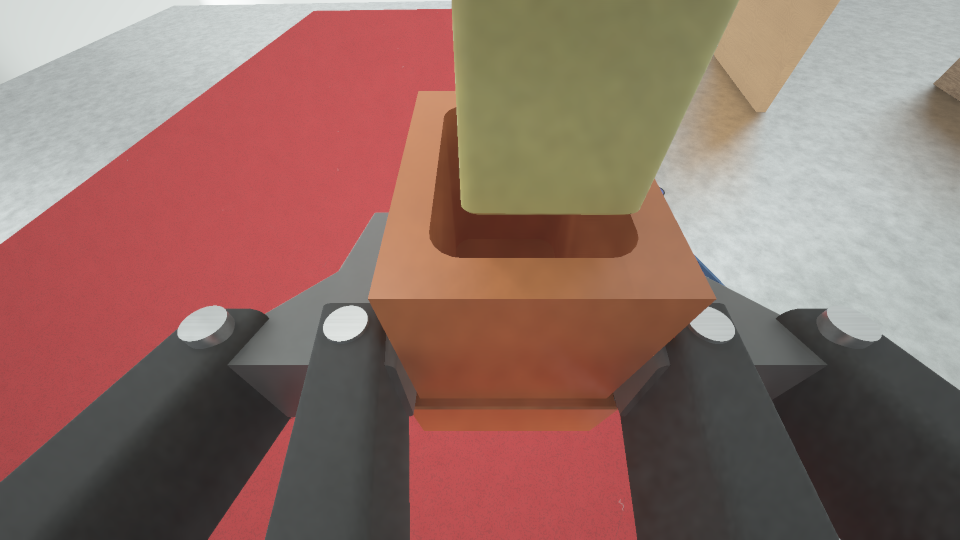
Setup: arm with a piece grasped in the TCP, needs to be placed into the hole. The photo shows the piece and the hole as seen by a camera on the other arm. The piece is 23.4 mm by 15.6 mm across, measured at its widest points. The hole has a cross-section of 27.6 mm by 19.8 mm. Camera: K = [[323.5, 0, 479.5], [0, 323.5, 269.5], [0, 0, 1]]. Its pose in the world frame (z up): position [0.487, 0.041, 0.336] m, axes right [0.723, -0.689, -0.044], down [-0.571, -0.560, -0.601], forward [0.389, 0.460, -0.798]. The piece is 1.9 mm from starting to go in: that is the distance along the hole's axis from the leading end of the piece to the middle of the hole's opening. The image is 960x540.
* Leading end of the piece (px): x=535, y=150
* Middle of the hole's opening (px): x=524, y=164
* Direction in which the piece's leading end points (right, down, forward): [-0.01, 0.65, 0.76]
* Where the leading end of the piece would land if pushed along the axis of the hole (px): x=533, y=164
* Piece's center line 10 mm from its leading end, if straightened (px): x=551, y=45
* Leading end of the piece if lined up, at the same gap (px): x=525, y=150
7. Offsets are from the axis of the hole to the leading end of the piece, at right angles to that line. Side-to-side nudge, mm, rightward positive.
-1.1 mm
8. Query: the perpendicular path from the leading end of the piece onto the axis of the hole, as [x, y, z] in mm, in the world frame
[-0.8, 0.8, 0.0]
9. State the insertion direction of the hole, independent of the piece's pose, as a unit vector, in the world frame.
[-0.03, 0.03, -1.00]
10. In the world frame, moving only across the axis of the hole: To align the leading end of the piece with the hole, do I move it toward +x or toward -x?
-x
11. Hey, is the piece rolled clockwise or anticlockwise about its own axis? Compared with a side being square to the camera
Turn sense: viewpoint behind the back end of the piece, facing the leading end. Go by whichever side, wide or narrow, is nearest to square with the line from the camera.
Anticlockwise
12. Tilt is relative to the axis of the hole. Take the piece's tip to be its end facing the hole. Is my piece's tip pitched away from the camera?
No.
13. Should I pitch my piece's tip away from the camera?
Yes.
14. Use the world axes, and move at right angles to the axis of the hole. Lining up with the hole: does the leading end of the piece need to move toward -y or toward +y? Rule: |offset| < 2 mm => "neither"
neither
